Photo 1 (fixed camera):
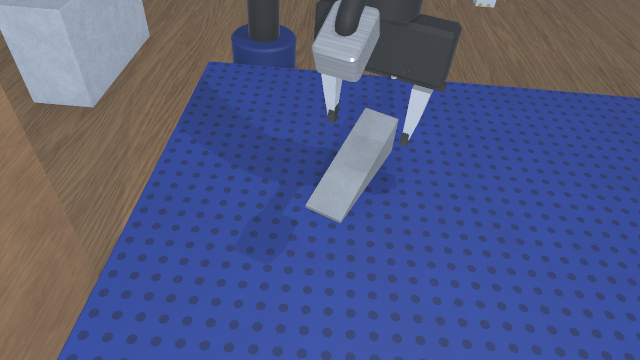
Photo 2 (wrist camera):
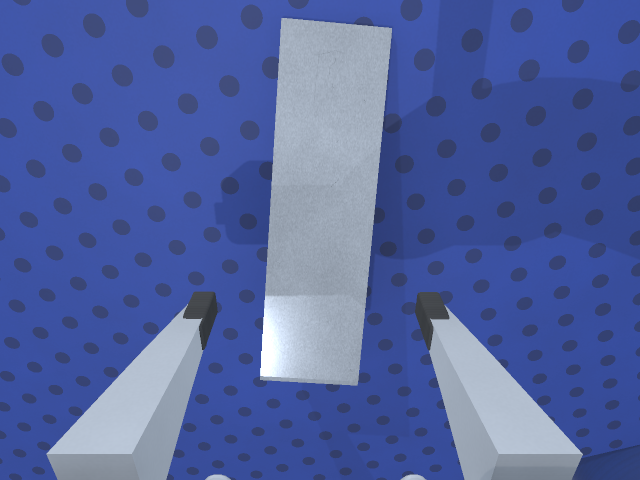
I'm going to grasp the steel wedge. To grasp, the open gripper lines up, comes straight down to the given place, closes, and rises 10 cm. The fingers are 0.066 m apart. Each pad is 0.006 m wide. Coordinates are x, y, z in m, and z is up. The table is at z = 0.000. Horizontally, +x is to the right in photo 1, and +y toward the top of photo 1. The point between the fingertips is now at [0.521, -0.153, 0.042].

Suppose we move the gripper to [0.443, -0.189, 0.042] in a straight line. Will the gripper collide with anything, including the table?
No
